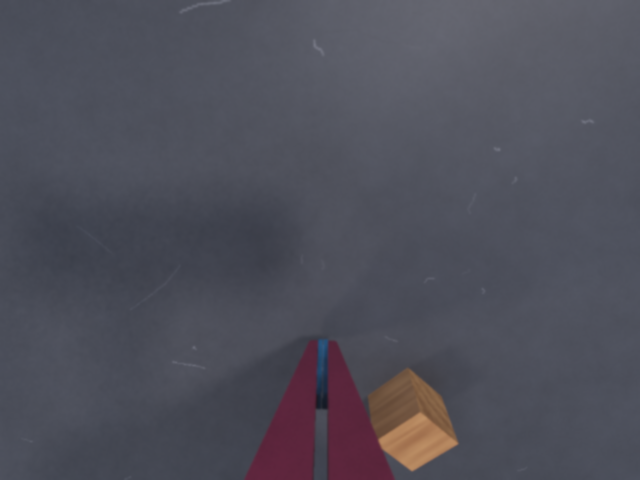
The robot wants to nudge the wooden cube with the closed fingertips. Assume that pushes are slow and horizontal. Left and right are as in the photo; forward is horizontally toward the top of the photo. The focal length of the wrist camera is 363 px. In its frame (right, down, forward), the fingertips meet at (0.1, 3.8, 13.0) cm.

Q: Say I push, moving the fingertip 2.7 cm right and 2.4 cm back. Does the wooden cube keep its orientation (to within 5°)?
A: Yes.

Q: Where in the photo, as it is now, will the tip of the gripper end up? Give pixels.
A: (394, 397)

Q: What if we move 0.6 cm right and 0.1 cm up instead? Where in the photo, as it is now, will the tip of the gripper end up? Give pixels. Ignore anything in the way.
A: (340, 348)

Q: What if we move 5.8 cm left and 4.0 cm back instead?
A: (178, 423)
